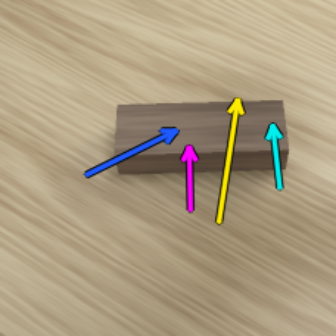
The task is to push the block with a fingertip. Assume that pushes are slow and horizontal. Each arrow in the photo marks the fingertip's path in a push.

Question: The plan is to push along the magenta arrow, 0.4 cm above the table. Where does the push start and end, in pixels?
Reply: From [190, 209] to [189, 147]

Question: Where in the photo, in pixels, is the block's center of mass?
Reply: [201, 137]

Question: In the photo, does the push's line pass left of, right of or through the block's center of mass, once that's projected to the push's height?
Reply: Left of it

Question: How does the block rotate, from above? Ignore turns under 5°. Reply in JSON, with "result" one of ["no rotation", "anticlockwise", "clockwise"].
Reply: {"result": "clockwise"}
